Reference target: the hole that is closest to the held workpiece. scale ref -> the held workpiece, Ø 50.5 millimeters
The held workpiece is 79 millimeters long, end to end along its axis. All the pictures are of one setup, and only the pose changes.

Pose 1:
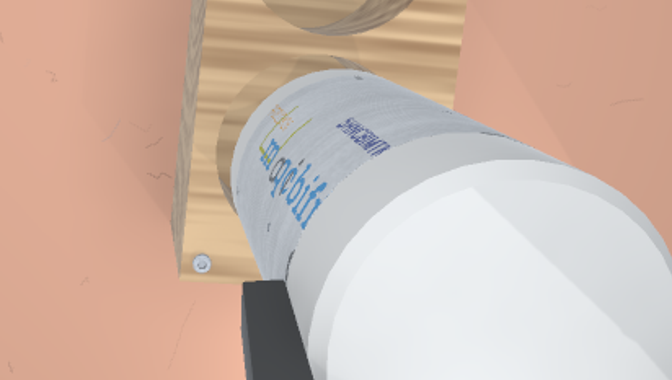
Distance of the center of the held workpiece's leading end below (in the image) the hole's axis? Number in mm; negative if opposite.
-0.1

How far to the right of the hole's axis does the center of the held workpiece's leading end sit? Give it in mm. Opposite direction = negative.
-0.3

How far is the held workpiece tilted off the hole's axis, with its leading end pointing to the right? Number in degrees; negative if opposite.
1

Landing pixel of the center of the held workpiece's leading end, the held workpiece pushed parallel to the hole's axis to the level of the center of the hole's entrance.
(313, 152)

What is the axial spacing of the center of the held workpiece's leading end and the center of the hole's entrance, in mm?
19.1 mm

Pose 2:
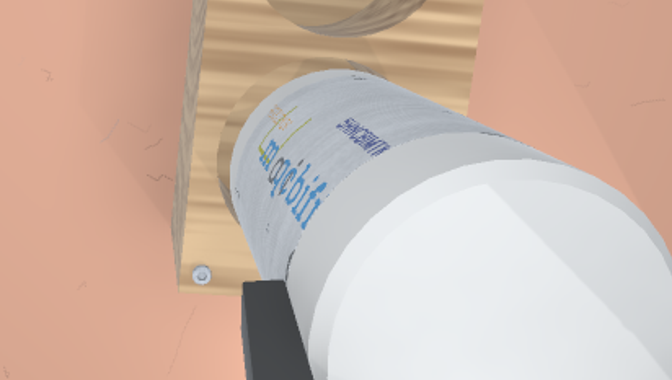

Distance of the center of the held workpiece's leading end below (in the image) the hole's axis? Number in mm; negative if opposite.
0.0

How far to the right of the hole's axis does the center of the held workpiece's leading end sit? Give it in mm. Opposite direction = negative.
0.3

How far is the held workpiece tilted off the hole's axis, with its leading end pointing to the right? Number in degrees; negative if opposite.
0

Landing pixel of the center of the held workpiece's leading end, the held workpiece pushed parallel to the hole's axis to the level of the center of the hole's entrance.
(322, 160)

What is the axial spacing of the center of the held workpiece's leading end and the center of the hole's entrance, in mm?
10.1 mm

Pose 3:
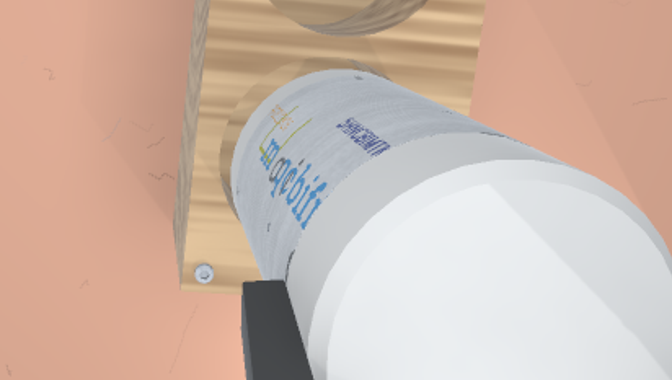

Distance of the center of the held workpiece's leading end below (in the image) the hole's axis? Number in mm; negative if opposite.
0.0

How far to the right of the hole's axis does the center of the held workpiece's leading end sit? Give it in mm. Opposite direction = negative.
0.0

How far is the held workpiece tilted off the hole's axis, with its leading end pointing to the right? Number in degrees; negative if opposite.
0

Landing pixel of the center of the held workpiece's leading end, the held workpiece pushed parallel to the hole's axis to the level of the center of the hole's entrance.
(323, 159)

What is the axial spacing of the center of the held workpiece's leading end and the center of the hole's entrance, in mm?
10.4 mm

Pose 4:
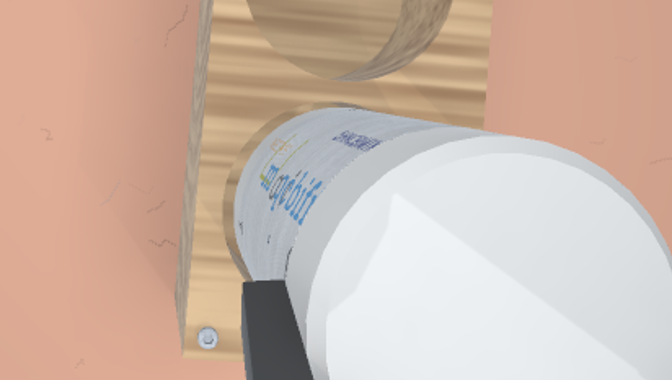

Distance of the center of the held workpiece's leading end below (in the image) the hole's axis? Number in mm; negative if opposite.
0.0

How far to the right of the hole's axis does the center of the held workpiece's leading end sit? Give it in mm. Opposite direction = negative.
1.1

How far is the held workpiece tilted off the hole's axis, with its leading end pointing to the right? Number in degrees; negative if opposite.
0

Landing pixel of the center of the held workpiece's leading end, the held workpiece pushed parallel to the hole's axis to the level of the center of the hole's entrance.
(335, 210)

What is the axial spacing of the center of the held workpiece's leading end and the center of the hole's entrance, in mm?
1.3 mm

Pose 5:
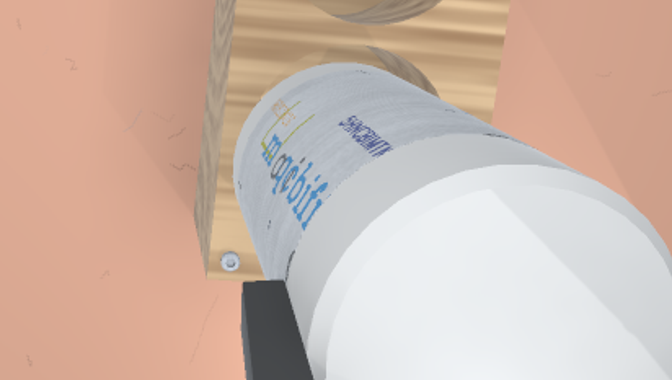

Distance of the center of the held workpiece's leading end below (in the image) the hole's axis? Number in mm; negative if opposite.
1.2

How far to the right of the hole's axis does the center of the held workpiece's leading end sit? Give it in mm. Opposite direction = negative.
-6.2

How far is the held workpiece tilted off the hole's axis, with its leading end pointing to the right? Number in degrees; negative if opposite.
0

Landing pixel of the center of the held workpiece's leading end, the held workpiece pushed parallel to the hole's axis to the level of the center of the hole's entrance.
(324, 152)

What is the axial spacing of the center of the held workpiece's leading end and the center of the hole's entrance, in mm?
10.7 mm

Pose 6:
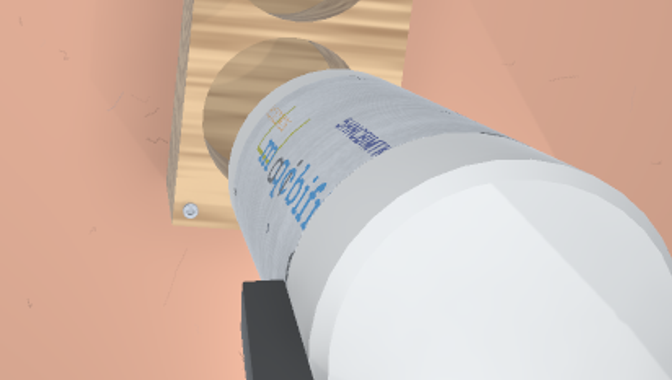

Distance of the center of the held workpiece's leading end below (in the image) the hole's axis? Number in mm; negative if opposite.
0.0

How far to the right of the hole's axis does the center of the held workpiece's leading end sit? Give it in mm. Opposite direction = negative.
-0.7

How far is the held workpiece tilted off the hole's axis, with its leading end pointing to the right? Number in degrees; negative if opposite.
0

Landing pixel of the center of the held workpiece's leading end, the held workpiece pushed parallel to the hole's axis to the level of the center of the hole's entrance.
(282, 120)

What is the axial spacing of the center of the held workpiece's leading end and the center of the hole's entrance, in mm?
56.2 mm

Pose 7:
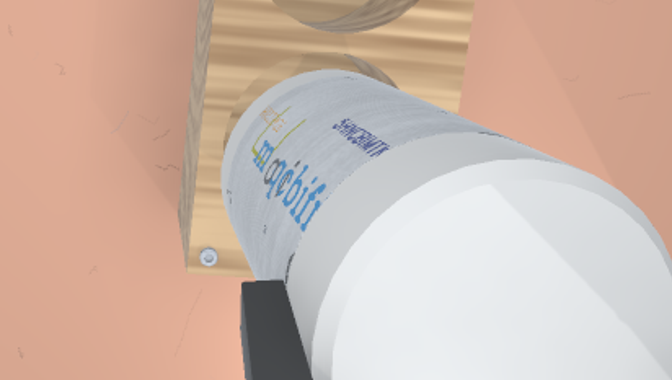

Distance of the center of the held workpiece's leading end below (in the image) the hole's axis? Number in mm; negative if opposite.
0.0

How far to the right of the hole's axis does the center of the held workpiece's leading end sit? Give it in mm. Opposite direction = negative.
-4.7

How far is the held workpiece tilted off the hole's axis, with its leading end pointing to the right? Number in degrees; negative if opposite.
-2

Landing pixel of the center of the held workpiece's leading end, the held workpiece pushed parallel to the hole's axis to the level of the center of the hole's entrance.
(303, 149)

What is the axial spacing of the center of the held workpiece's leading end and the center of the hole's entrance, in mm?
20.6 mm
